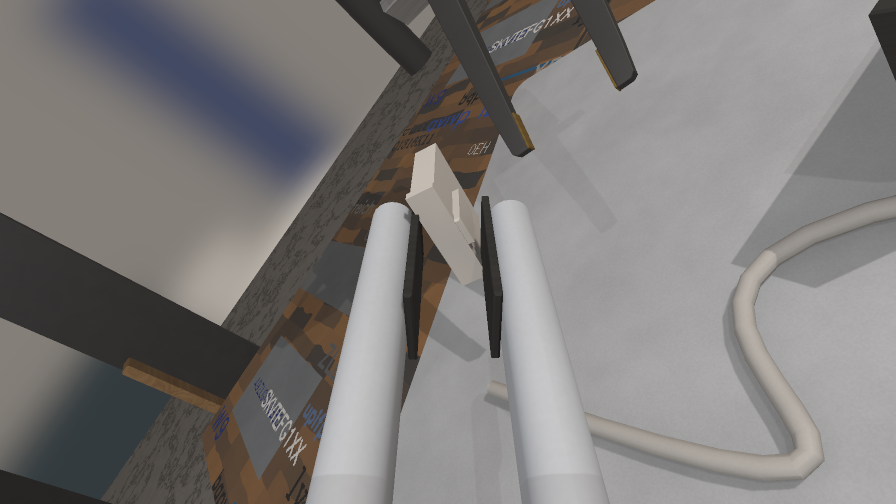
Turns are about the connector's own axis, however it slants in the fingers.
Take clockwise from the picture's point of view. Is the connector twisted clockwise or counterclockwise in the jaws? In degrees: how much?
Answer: counterclockwise, 27°
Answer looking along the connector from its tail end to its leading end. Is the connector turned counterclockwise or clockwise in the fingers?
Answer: counterclockwise
